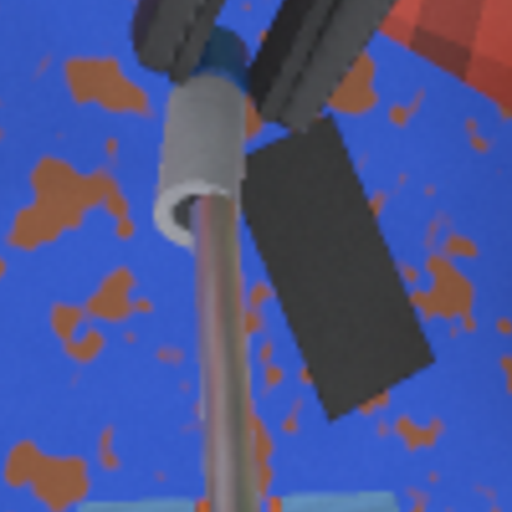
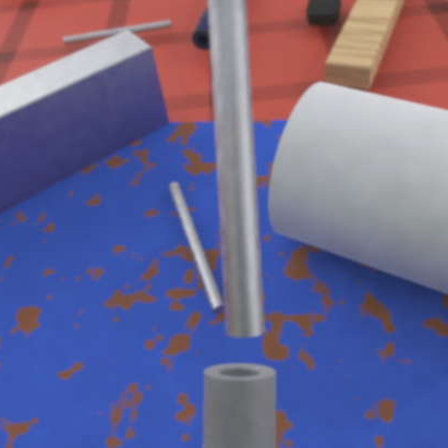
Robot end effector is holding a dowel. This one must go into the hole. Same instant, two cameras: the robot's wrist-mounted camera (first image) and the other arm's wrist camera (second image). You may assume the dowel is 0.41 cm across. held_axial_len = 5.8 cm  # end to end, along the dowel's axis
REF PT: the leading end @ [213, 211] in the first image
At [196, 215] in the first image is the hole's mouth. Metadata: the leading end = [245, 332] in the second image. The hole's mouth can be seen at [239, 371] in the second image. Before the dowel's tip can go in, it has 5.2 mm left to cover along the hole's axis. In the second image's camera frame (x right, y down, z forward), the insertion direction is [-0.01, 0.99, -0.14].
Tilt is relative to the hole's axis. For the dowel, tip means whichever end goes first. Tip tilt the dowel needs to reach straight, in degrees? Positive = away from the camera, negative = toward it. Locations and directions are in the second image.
-5°
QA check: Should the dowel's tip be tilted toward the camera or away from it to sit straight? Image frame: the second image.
The tip should be tilted 5° toward the camera.
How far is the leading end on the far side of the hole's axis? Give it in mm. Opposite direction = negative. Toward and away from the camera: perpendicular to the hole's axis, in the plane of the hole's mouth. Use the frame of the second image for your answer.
-5
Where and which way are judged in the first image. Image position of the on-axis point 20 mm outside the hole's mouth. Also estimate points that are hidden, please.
[181, 374]
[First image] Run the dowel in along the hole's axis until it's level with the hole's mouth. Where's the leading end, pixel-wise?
[217, 173]
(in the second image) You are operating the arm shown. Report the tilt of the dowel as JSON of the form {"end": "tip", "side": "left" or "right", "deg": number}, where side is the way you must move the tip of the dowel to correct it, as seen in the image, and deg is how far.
{"end": "tip", "side": "left", "deg": 3}
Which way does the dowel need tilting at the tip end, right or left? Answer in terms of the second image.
Left
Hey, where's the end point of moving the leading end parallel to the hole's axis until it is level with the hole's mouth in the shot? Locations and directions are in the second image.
[245, 383]
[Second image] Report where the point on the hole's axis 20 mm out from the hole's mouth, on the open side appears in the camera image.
[240, 195]
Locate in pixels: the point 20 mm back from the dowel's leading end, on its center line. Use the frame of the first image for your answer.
[223, 366]
